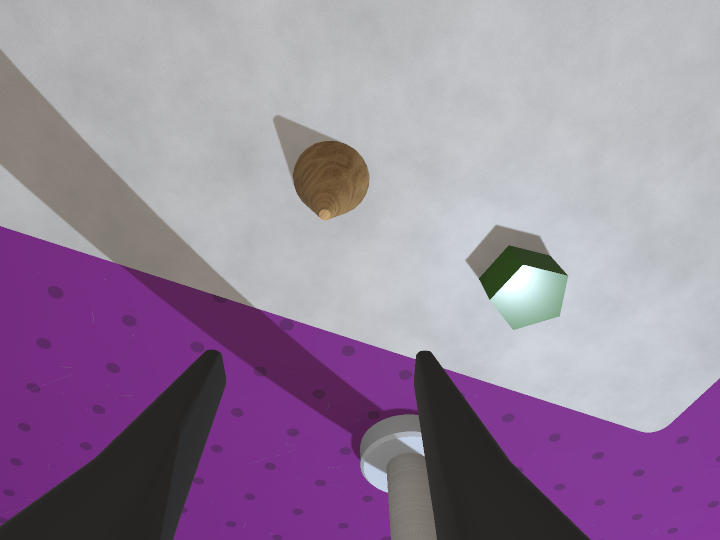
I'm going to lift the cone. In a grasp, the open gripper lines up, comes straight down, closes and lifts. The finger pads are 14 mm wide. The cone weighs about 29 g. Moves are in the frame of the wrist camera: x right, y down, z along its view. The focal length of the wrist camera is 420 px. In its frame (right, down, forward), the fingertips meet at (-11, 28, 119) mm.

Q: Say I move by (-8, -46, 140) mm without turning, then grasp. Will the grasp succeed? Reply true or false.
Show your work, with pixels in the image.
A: Open fingertips: (285, 239) and (372, 239)
Their height above the table: 38 mm
Way in: clear.
Between the pads: nothing. They close 7 mm to the side of it.
Answer: false

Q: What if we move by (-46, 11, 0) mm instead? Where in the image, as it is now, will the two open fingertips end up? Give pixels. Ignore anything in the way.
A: (60, 404) and (251, 404)

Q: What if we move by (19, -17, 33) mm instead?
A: (306, 299) and (455, 300)

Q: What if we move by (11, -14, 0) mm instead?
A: (261, 318) and (452, 319)

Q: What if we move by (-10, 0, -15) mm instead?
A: (162, 380) and (381, 381)
